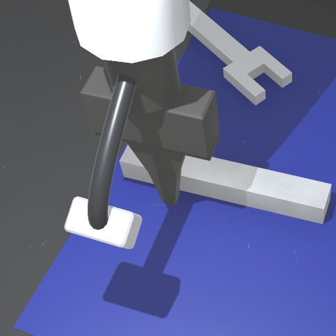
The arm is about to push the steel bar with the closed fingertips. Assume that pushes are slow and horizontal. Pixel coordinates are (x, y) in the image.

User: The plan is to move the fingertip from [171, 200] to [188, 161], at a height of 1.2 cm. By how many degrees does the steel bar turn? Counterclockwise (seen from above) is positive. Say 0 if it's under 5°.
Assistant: -17

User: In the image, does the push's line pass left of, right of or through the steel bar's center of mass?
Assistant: Left of it

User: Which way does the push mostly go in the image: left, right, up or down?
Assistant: up
